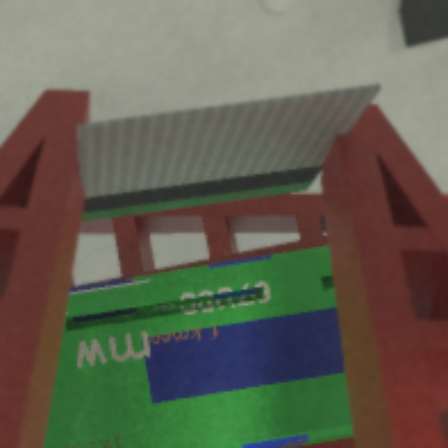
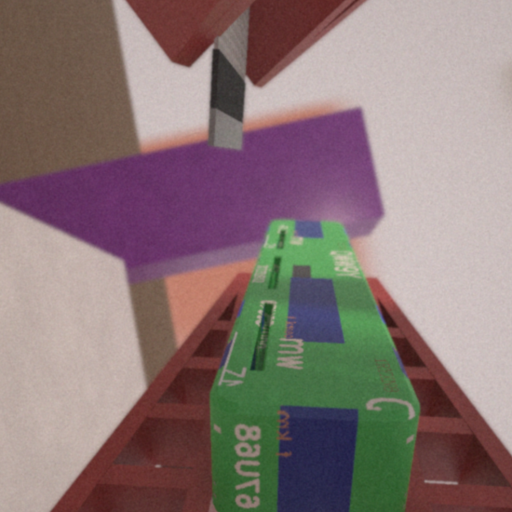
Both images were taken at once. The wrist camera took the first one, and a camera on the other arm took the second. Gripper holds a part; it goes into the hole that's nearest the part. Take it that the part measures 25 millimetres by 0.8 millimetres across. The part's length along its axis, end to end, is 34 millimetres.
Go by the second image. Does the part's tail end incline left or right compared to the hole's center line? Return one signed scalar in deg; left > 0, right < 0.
-4
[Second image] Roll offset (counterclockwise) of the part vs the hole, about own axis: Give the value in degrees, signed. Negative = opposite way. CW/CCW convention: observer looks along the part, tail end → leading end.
-1
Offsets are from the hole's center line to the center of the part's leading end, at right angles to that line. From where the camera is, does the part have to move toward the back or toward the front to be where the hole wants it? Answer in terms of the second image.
front
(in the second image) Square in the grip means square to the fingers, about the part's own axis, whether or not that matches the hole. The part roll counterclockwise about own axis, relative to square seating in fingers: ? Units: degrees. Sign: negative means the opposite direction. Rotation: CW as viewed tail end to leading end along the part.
12
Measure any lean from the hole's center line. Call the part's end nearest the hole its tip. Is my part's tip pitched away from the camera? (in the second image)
No.
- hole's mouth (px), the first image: (164, 308)
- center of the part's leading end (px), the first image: (193, 202)
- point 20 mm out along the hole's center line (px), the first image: (165, 271)
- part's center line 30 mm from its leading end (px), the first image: (225, 119)
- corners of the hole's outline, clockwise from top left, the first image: (64, 318), (262, 286), (265, 297), (66, 330)
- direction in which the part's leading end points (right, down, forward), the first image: [-0.01, 0.21, 0.98]
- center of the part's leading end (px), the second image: (227, 147)
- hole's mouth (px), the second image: (263, 330)
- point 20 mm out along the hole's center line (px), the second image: (265, 194)
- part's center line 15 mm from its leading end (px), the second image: (234, 26)
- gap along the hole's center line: 25.7 mm
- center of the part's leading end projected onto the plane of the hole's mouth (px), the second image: (229, 319)
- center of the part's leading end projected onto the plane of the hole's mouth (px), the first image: (187, 260)
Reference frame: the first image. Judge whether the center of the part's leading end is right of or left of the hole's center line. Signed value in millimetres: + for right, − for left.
3.1
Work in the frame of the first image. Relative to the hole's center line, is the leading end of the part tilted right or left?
left
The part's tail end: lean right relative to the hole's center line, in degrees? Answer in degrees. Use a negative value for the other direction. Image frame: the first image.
3
